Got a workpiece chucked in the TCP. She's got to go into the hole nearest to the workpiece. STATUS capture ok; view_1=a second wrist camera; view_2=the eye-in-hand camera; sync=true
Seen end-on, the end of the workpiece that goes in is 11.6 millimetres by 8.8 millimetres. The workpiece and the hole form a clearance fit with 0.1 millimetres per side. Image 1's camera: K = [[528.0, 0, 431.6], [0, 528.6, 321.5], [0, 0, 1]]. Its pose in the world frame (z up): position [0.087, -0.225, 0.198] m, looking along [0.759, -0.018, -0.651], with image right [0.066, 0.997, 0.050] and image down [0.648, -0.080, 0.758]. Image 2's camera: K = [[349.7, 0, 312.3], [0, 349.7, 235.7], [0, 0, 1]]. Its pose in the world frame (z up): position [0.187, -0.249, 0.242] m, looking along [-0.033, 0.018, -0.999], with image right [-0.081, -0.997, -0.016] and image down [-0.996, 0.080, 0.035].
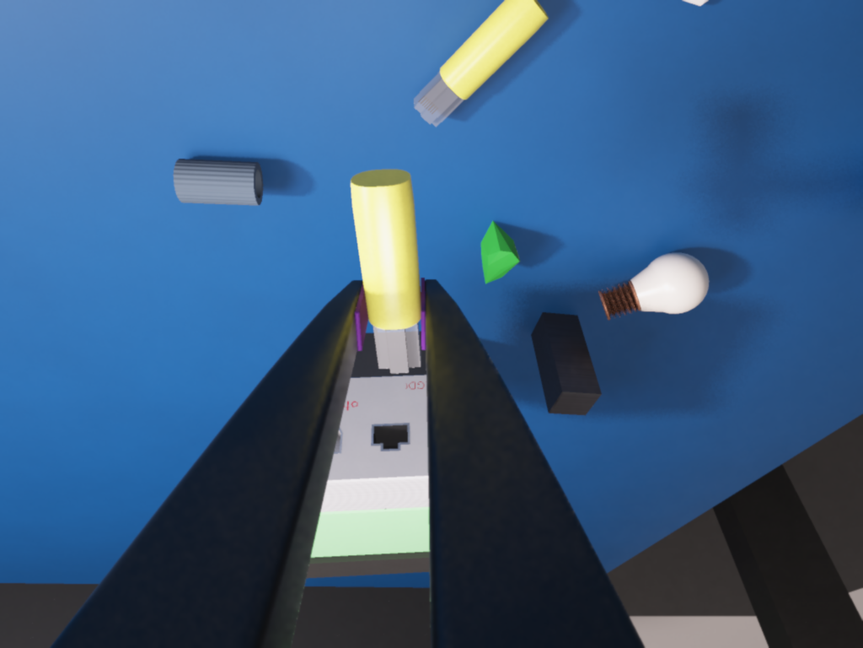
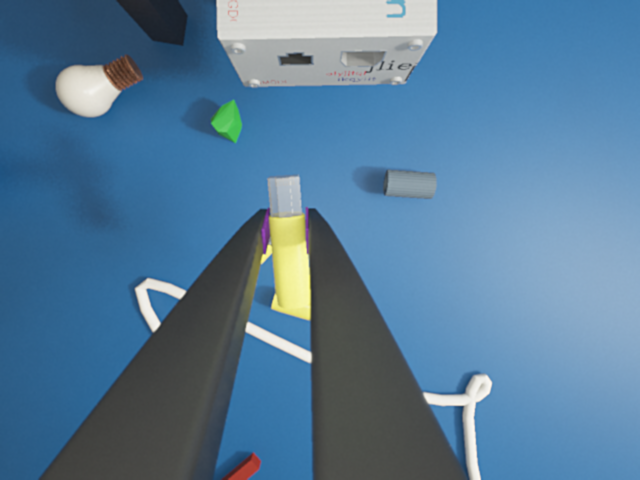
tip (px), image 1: [400, 361]
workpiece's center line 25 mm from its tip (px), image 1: [392, 284]

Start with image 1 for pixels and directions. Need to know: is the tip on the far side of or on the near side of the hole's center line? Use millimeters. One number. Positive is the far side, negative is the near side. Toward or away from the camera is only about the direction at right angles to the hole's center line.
-1.5

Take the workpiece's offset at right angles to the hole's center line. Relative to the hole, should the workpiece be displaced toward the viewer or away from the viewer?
Away from the viewer

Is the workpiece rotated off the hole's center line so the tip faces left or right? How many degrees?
1° right
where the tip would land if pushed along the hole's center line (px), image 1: [405, 436]
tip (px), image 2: [283, 176]
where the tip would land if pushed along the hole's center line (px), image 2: [281, 59]
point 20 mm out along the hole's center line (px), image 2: [296, 113]
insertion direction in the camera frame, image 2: [-0.01, -1.00, -0.03]
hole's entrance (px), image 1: [390, 434]

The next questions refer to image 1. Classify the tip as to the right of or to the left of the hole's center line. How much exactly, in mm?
5.1 mm right

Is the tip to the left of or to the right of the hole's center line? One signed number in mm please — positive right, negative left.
5.1
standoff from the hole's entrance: 43.7 mm
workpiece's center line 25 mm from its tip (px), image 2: [288, 239]
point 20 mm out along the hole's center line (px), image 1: [387, 403]
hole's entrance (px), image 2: [296, 60]

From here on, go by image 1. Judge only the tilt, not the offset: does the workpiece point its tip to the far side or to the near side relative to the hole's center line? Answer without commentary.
near side

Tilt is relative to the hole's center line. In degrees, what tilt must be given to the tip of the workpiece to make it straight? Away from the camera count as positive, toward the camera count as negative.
+15°
